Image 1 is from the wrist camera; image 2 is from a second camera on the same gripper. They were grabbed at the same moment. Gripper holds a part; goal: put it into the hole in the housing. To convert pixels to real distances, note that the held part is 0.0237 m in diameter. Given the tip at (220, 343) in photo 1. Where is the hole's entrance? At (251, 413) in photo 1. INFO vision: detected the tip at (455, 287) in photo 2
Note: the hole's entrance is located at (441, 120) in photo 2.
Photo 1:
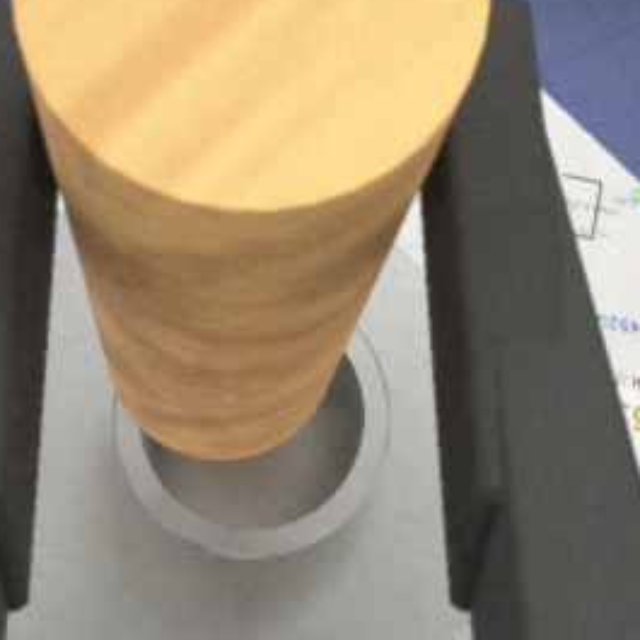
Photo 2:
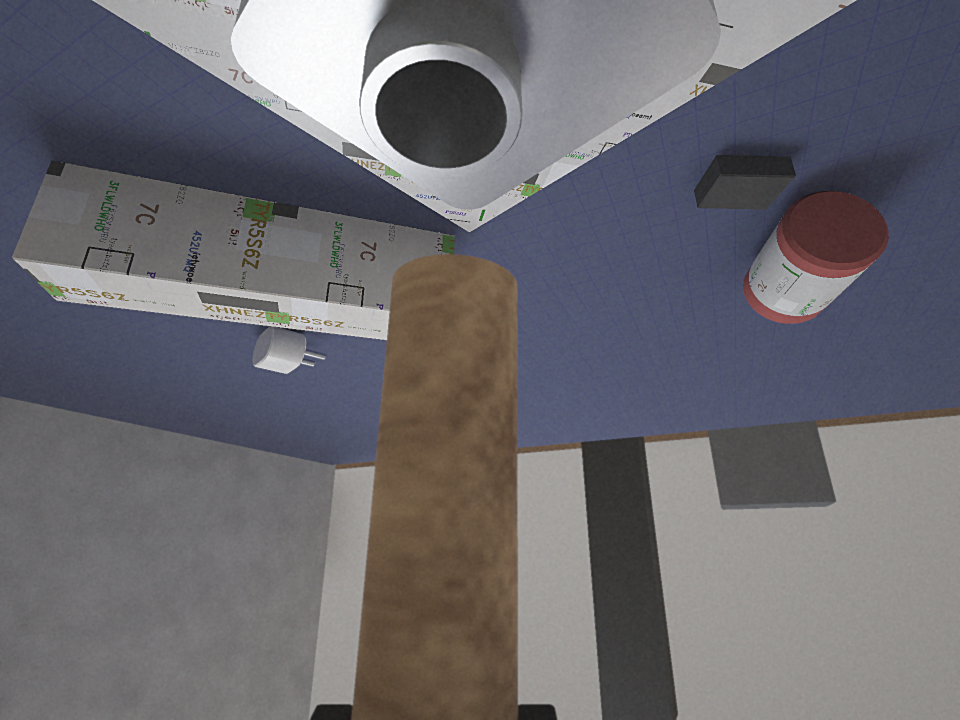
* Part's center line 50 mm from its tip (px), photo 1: (230, 227)
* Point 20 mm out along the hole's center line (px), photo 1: (252, 396)
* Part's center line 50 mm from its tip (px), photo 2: (442, 573)
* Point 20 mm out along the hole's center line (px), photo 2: (438, 197)
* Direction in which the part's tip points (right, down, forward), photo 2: [0.02, -0.95, 0.32]
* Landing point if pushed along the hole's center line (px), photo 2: (458, 133)
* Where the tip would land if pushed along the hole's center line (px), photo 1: (223, 385)
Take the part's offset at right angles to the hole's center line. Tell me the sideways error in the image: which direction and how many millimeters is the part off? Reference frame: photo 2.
Right, 4 mm
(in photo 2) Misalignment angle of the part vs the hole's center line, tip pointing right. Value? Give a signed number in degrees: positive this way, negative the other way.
1
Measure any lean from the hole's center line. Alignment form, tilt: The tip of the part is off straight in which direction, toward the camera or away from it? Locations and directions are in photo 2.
The tip is off straight by 2° toward the camera.
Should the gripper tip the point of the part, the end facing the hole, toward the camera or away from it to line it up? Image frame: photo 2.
Away from it
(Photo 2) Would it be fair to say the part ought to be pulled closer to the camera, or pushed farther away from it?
pulled
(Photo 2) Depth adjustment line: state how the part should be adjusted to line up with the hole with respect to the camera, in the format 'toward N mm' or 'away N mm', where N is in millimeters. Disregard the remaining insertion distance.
toward 3 mm
